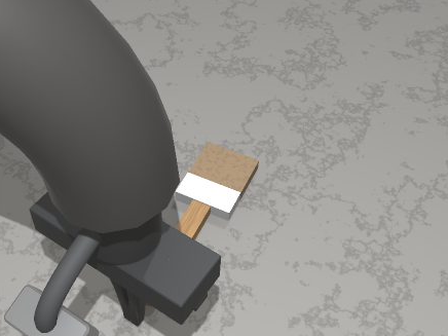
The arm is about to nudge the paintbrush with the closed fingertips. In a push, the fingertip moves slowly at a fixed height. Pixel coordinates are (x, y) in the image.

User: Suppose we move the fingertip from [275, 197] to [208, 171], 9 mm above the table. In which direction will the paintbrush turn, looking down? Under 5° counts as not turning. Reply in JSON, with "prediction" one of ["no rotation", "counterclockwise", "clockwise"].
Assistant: {"prediction": "counterclockwise"}
